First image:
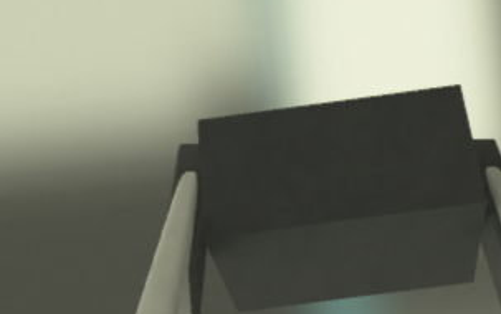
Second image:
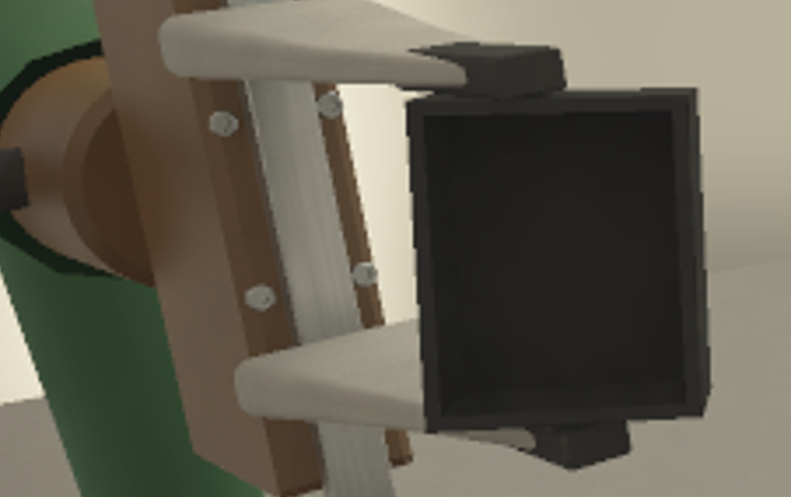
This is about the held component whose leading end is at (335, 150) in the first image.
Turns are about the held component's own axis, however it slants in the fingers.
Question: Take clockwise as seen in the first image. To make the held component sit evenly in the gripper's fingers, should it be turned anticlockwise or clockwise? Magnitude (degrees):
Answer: Clockwise, 6 deg

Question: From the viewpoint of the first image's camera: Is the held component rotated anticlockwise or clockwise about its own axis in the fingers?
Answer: Anticlockwise

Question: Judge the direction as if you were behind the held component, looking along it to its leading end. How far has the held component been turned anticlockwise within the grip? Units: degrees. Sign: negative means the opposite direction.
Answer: 6
